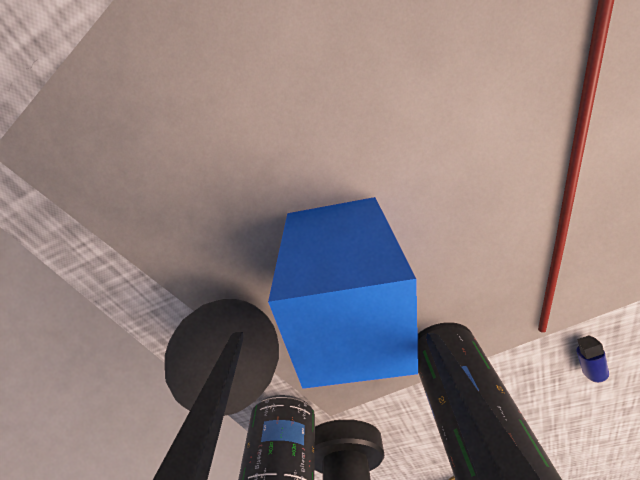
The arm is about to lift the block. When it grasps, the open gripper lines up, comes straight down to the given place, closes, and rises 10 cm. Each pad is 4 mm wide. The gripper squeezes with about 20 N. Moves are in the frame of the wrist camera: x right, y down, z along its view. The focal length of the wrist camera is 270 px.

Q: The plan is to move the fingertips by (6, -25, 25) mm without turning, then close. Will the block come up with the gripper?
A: Yes.

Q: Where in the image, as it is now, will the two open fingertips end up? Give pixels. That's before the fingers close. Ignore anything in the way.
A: (268, 270) and (419, 272)

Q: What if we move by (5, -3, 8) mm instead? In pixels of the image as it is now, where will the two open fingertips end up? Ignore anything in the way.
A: (258, 321) and (430, 323)

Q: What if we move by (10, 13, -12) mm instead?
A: (259, 379) and (462, 379)
